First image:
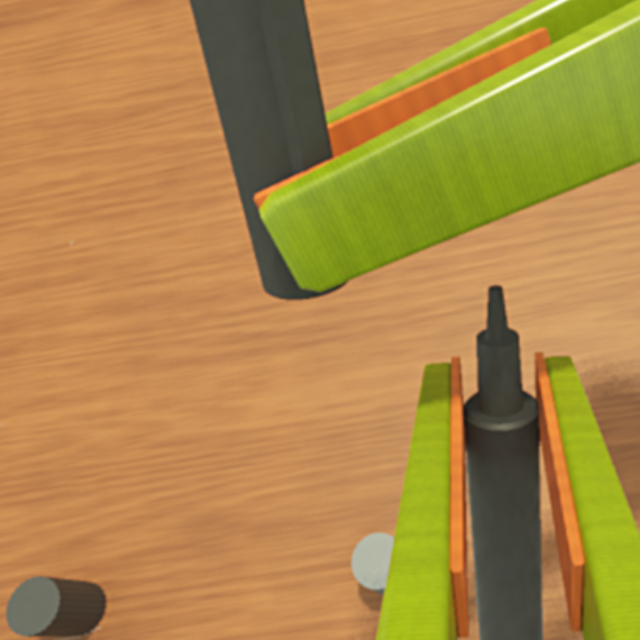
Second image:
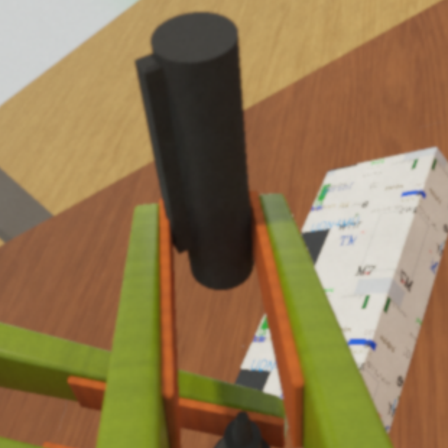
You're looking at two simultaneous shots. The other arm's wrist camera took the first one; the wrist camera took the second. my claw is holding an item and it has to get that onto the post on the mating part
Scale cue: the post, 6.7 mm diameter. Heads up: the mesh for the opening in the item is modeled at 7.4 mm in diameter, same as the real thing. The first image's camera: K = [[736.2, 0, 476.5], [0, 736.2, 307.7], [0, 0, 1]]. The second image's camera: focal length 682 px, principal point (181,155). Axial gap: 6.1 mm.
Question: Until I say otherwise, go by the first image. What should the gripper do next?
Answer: Swing the item's tail end 2° to the right and 3° away from the viewer, pivoting on its leading end. Shift the item 23.4 mm to the right and 5.5 mm away from the viewer. Then guide it straight on.
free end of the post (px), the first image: (495,288)
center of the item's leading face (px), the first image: (309,279)
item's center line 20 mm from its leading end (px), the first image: (273,115)
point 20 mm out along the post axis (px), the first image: (488,139)
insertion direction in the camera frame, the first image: [0.05, 0.90, 0.44]
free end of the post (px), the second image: (242,417)
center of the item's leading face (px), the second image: (222,264)
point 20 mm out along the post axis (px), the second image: (241,355)
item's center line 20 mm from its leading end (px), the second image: (212,184)
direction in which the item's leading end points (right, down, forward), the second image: [0.11, 0.72, 0.69]
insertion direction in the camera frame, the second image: [0.07, 0.69, 0.72]
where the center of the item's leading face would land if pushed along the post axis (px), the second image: (222,284)
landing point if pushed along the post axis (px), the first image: (316,324)
